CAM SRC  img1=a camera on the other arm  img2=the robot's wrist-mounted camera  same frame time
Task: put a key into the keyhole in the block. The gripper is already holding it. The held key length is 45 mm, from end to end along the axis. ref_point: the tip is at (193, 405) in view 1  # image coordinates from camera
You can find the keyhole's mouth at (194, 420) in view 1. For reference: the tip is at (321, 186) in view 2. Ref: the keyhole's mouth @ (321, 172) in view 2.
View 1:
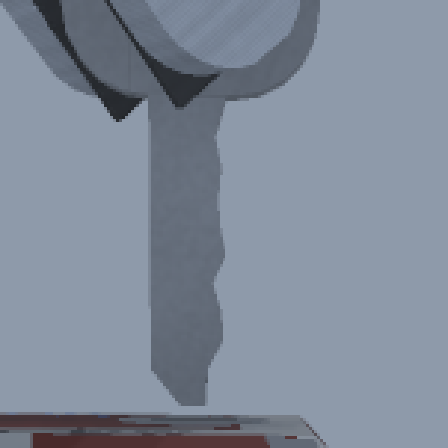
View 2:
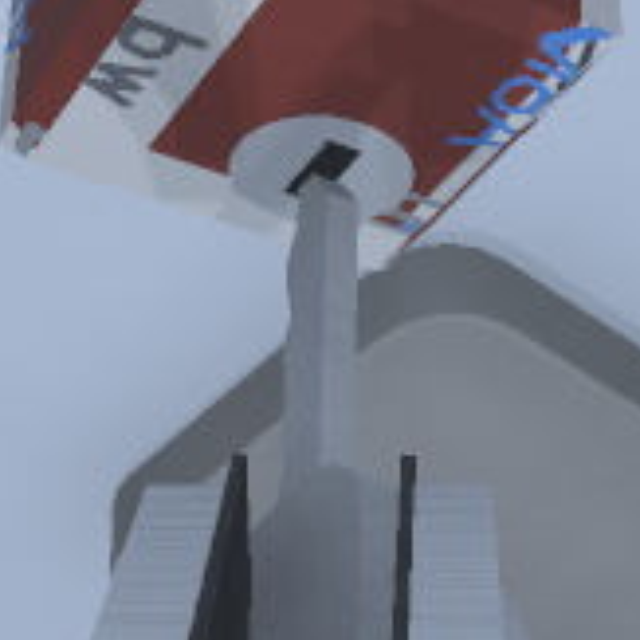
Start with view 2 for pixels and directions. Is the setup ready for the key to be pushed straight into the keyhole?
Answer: Yes. It's lined up and straight, so push it straight in.

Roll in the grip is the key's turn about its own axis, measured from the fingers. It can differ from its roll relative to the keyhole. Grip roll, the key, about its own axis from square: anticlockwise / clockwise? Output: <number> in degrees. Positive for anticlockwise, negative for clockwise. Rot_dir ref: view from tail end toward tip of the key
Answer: -30
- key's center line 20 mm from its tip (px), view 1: (192, 157)
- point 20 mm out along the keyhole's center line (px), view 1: (193, 173)
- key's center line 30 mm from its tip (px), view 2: (308, 575)
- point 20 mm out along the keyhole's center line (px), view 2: (313, 421)
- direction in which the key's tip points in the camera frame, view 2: [-0.01, -0.90, 0.44]
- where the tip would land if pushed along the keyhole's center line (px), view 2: (321, 171)
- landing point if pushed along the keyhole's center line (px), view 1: (193, 420)

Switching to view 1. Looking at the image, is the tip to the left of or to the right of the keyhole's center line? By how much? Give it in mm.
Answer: left, 0.1 mm
